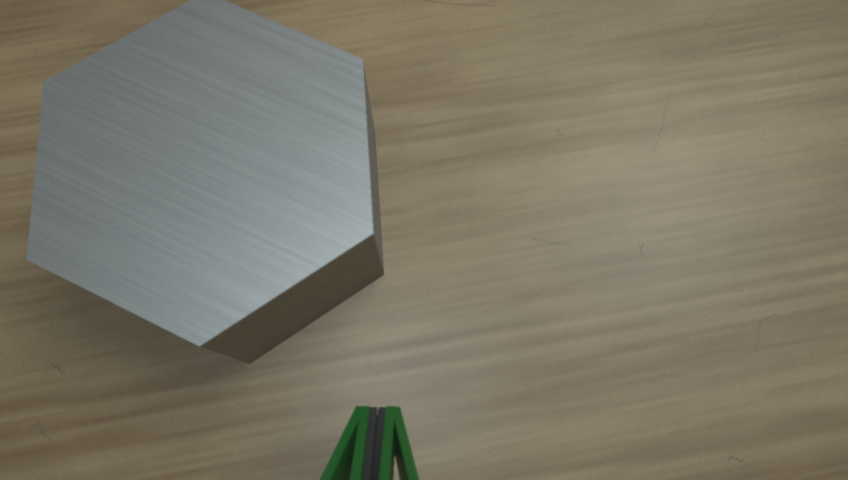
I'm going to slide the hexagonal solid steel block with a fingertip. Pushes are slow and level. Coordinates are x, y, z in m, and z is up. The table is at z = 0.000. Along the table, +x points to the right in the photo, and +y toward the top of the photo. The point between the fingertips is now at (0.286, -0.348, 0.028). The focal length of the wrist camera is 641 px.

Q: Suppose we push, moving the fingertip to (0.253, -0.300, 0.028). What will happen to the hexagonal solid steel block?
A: It slides along with almost no turn.

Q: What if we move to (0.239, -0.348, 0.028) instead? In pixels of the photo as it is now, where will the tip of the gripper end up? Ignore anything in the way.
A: (166, 422)

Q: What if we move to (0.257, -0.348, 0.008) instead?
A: (269, 422)
